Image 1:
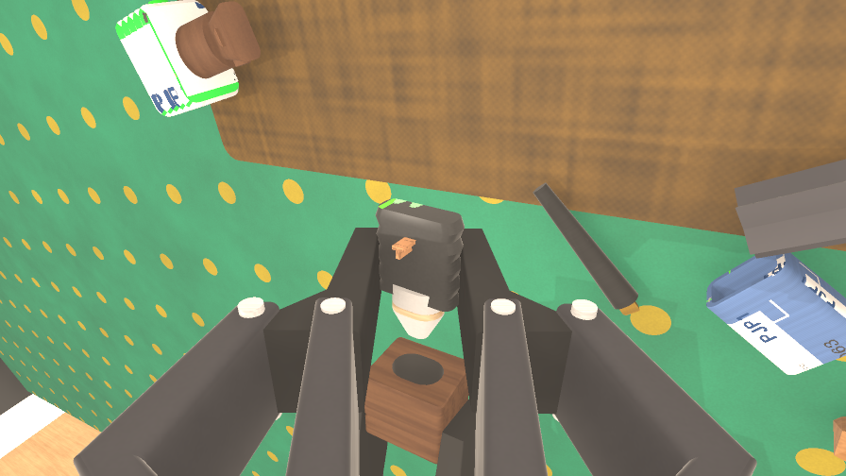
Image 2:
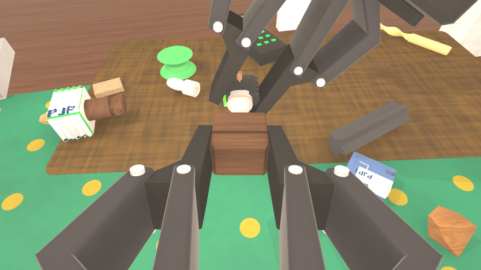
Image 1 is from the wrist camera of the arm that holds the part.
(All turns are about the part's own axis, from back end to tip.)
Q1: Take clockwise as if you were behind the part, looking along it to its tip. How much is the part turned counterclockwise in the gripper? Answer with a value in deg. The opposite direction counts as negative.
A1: -32
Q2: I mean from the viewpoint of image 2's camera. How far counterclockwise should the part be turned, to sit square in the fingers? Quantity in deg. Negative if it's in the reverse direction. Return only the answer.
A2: -32
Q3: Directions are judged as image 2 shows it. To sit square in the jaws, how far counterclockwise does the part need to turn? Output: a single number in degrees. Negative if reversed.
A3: -32
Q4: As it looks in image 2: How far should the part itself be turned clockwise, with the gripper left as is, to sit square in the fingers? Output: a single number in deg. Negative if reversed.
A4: 32
